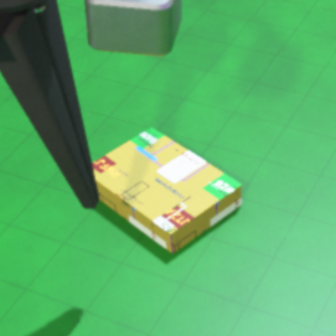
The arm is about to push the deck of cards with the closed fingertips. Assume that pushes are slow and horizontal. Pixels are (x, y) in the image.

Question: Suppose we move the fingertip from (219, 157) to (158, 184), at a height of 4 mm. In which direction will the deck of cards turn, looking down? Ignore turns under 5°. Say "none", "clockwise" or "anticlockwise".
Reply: anticlockwise
